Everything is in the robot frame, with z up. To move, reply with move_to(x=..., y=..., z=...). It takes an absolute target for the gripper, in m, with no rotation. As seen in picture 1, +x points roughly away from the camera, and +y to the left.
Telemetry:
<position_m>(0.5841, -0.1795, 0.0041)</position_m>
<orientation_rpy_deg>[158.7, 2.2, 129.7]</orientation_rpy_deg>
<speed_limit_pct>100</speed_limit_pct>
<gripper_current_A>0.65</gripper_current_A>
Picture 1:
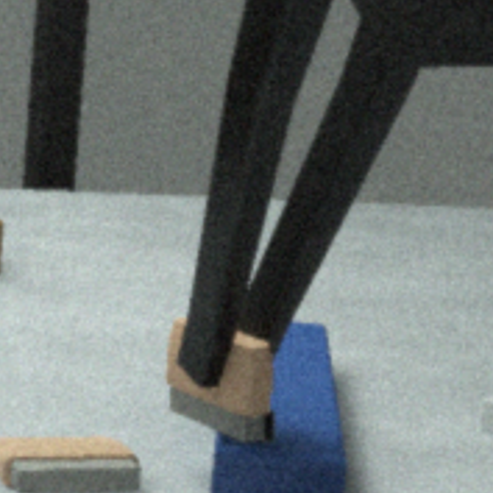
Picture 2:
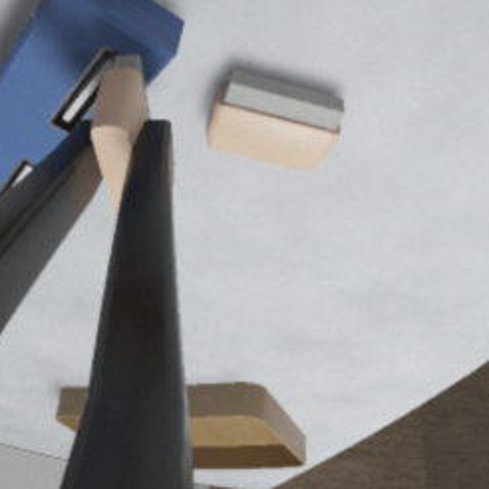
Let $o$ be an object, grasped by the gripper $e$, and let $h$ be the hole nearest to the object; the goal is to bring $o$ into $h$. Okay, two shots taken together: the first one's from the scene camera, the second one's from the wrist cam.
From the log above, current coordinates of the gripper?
(0.5841, -0.1795, 0.0041)
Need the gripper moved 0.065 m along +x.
move_to(x=0.6491, y=-0.1795, z=0.0041)
